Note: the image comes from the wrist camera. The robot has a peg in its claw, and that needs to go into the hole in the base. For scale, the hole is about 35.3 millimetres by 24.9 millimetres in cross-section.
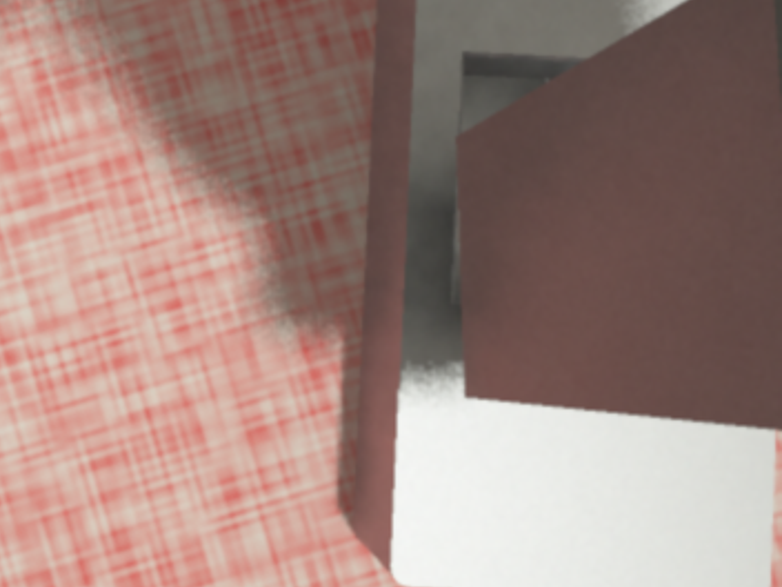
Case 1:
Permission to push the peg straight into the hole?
No. Swing the peg's rear end 4.9° down in the image, pivoting on its tip. Twist it 3.0° clockwise, as seen from its rear end. Shift the peg 11.6 mm up in the image and 5.2 mm away from the camera. Then guide it straight in.
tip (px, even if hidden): (549, 266)
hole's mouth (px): (546, 182)
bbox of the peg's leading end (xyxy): [460, 144, 640, 391]
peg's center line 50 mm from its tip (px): (732, 230)
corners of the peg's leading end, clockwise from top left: (460, 144), (628, 144), (640, 391), (469, 391)
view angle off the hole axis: 19.8°
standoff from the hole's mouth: 13.7 mm
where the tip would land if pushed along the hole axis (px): (515, 264)
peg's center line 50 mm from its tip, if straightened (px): (737, 274)
